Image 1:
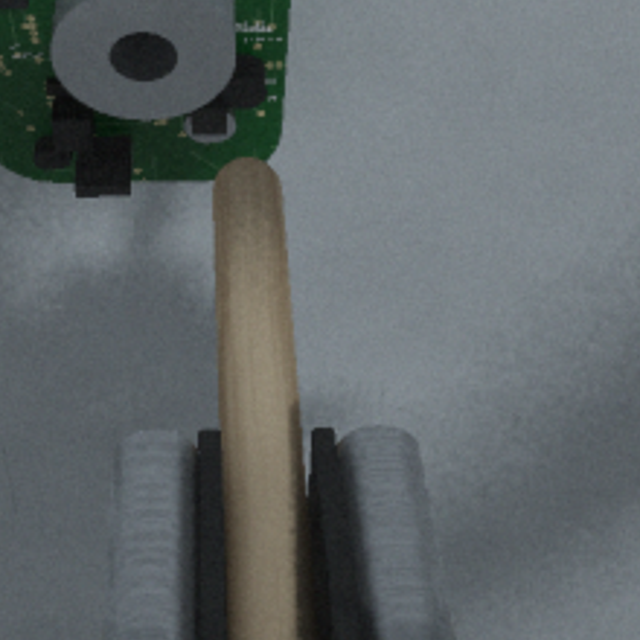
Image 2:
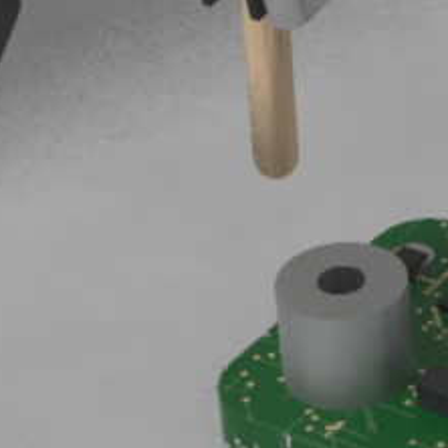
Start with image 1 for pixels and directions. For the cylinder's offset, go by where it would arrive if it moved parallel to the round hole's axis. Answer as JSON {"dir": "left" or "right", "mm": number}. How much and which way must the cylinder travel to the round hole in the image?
{"dir": "left", "mm": 10.0}
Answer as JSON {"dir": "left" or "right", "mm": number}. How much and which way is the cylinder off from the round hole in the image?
{"dir": "right", "mm": 10.0}
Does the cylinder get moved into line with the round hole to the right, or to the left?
left
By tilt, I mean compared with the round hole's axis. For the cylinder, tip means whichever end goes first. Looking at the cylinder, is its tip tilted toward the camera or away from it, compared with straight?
toward
